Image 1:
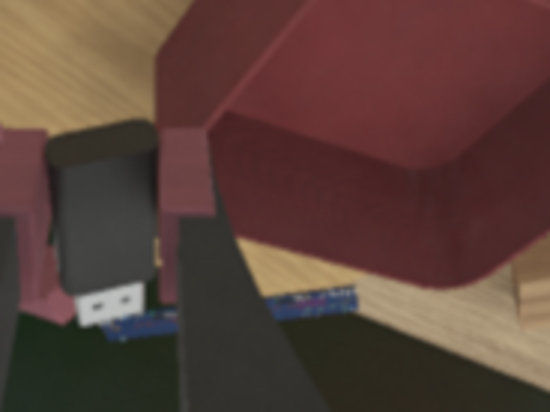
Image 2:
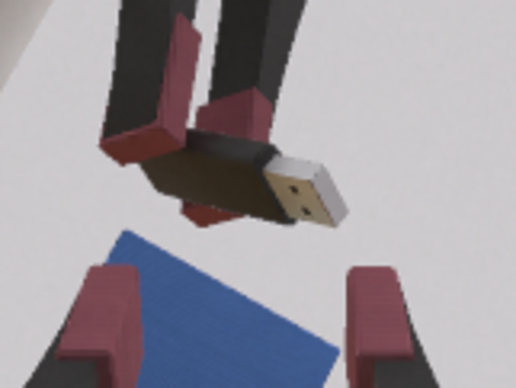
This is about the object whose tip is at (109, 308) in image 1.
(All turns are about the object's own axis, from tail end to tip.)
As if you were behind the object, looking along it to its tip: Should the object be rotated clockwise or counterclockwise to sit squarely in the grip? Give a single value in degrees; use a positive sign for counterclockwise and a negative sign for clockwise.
-16
